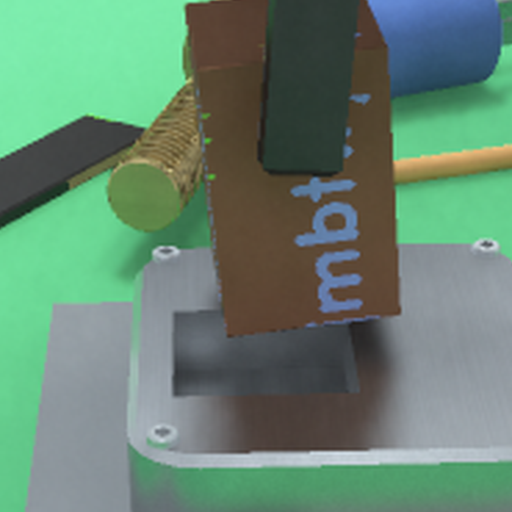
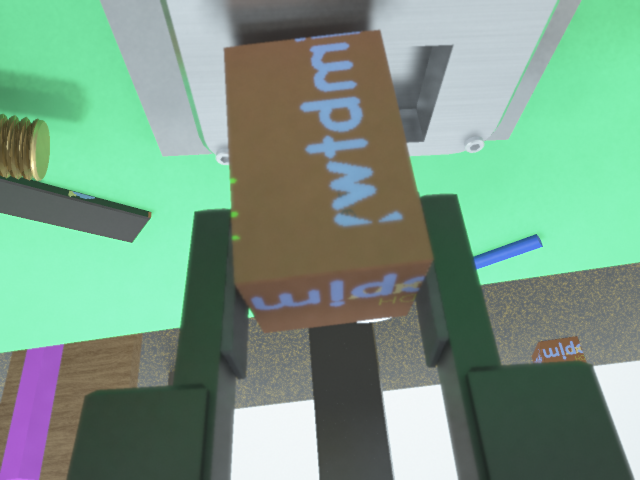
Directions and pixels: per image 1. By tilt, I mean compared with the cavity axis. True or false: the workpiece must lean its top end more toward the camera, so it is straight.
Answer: False
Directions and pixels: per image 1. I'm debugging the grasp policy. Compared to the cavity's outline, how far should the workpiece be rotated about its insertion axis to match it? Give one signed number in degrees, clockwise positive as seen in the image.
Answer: 4°
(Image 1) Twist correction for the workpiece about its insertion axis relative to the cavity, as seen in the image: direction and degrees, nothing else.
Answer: clockwise 4°
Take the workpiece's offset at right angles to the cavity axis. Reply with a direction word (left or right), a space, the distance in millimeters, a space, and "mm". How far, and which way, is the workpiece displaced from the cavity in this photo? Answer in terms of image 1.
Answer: right 6.5 mm
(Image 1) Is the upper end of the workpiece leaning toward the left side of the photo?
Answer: Yes
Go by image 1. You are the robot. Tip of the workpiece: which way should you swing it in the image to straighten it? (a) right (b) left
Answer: b
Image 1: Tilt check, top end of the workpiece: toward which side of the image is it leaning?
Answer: Left
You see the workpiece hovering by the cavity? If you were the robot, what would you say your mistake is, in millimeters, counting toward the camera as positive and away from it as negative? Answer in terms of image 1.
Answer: -15.2 mm
